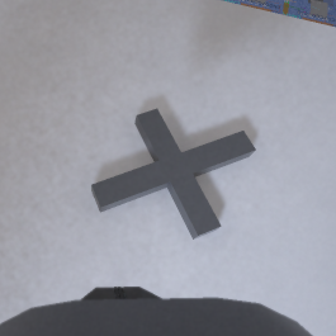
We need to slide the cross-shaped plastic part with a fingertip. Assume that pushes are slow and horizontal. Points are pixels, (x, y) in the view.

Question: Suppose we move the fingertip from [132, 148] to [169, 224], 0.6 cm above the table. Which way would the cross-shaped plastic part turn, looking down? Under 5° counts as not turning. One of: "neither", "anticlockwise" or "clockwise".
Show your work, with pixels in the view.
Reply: In the view, it goes mostly down.
The center of mass is at [174, 170].
The push's line passes left of the center of mass.
Pushing down, left of the center of mass, turns it counterclockwise.
Answer: anticlockwise
